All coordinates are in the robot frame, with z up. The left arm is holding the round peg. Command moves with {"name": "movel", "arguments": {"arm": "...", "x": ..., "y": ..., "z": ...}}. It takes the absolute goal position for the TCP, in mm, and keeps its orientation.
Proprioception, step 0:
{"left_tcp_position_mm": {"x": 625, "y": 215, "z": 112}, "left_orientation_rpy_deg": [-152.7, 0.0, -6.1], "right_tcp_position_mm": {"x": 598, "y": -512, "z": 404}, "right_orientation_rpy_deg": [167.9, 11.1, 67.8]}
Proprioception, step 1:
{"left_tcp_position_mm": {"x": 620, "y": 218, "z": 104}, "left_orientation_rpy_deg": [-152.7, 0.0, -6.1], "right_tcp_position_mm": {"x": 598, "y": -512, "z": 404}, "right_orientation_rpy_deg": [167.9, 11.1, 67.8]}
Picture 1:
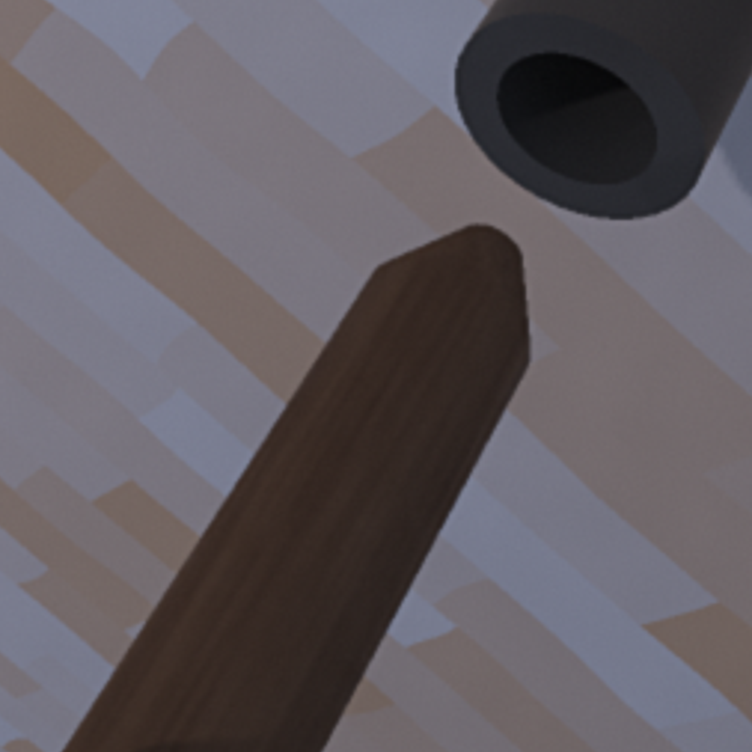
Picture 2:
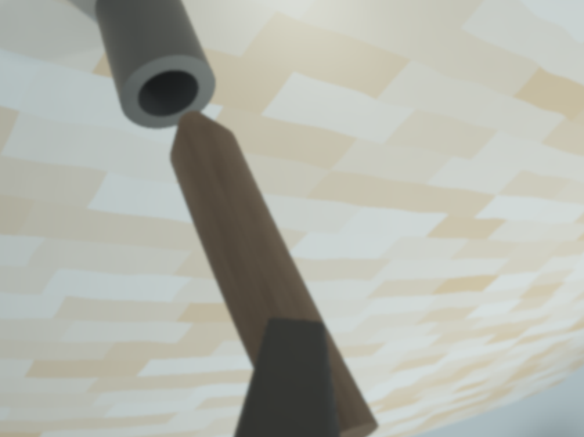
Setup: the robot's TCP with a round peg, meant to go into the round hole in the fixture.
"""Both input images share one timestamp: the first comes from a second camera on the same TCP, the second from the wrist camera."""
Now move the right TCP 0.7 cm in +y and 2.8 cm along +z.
{"name": "movel", "arguments": {"arm": "right", "x": 598, "y": -505, "z": 432}}
